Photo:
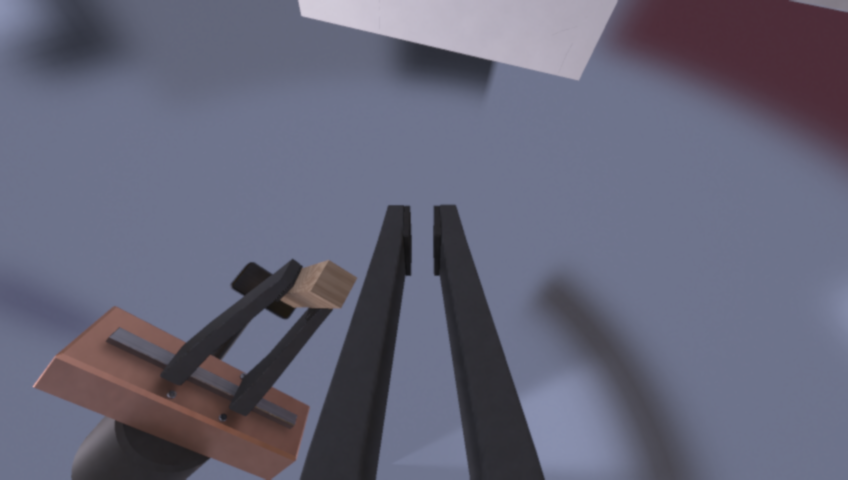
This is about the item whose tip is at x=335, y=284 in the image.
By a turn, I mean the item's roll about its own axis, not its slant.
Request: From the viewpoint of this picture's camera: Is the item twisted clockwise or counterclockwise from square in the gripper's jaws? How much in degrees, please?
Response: counterclockwise, 4 degrees
